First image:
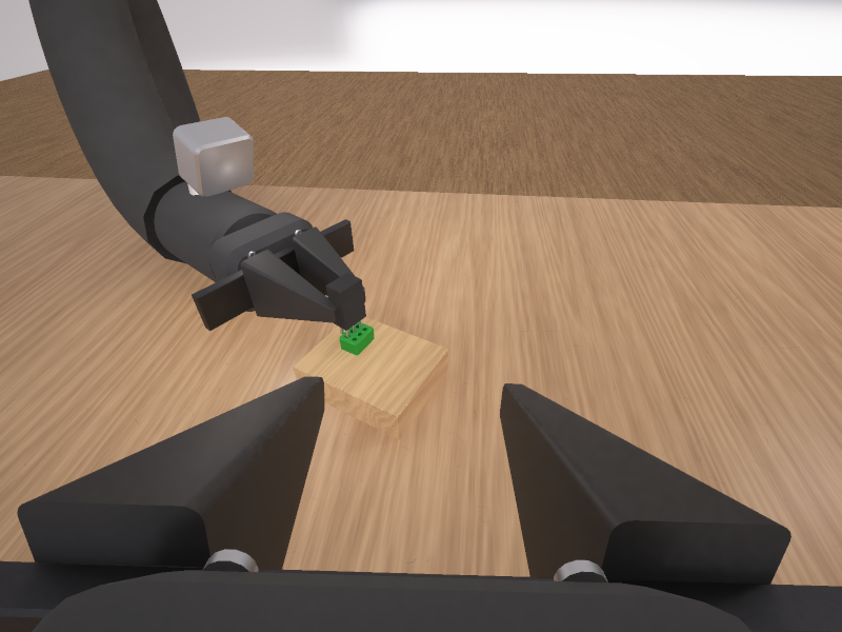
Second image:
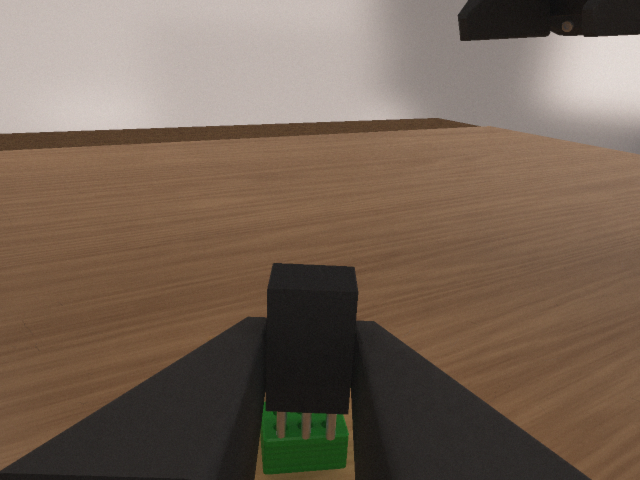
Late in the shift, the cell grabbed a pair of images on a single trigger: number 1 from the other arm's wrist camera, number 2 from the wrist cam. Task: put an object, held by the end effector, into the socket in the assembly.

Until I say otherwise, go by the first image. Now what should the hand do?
Twist the object 9° anticlockwise, as seen from its upper end. Shift the object 3 mm to the right and 2 mm toward the viewer. Then guide it straight in.
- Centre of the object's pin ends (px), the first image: (351, 330)
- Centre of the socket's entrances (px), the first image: (356, 332)
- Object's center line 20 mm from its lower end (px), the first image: (347, 304)
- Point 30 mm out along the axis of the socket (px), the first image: (350, 291)
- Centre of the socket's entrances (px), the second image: (303, 416)
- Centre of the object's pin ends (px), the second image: (305, 427)
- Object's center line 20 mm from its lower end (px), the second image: (310, 345)
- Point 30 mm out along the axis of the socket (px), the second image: (309, 292)
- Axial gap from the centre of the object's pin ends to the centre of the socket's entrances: 0 mm
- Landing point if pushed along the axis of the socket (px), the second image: (305, 428)
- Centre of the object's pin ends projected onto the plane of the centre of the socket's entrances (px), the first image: (351, 330)
